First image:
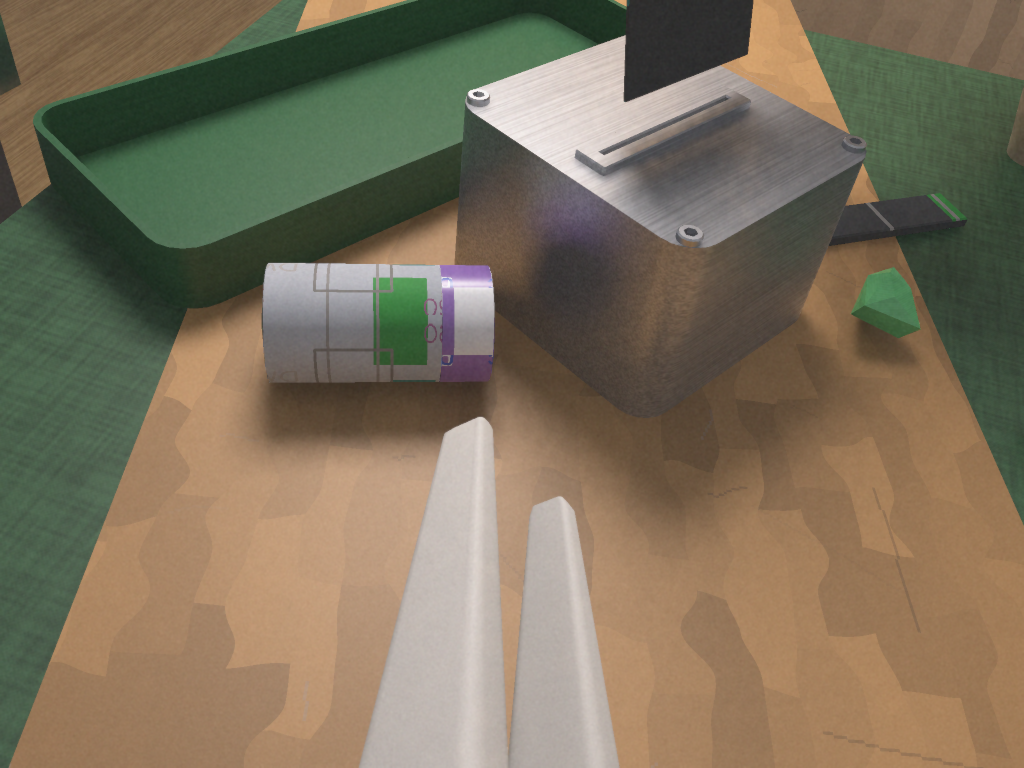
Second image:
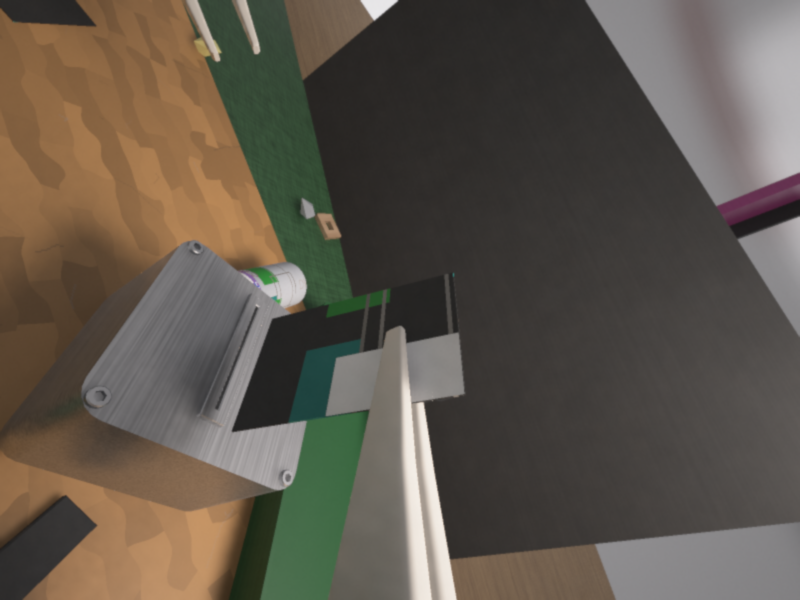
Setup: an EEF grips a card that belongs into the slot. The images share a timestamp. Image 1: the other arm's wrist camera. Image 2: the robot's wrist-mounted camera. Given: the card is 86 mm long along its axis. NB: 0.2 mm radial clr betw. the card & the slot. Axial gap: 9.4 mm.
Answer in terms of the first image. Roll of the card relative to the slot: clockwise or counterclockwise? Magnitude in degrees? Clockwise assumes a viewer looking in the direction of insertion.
0 degrees
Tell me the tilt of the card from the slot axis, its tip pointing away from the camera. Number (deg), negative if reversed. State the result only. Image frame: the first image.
-8
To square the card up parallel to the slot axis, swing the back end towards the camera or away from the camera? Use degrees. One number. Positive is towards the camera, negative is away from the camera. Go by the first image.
8
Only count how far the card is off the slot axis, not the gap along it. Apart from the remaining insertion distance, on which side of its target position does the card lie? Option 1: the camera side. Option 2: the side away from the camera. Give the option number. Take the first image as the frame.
2
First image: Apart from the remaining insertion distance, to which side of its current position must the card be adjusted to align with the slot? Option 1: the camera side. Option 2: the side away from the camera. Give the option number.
1
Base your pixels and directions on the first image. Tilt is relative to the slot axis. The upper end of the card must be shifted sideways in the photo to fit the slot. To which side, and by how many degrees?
Right, 10°
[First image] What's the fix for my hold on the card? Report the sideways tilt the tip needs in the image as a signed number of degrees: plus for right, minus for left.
-10°
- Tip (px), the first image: (688, 77)
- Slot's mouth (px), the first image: (668, 123)
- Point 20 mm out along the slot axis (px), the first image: (684, 55)
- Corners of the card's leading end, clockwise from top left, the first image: (626, 100), (742, 55), (745, 56), (629, 101)
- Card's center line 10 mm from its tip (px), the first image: (691, 40)
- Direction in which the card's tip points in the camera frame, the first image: [0.04, 0.81, 0.58]
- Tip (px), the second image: (254, 368)
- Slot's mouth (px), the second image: (240, 351)
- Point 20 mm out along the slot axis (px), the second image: (272, 336)
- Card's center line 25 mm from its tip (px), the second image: (306, 357)
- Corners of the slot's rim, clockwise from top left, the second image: (256, 306), (258, 308), (219, 407), (216, 405)
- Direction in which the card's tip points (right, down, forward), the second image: [-0.93, 0.23, 0.28]
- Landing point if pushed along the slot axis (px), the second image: (239, 375)
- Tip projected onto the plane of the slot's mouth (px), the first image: (681, 107)
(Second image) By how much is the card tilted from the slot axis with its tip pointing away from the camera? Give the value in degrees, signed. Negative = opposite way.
-7
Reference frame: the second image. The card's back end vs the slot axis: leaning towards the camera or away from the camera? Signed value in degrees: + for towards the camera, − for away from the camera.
-7
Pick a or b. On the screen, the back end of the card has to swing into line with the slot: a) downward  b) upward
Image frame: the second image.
b
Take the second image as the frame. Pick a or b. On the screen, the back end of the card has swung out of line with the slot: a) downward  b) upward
a
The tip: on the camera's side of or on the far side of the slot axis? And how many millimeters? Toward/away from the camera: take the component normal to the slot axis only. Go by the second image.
5.7 mm to the camera's side
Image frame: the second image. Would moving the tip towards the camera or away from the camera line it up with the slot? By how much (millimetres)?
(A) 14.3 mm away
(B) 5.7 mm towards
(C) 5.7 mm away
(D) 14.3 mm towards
C
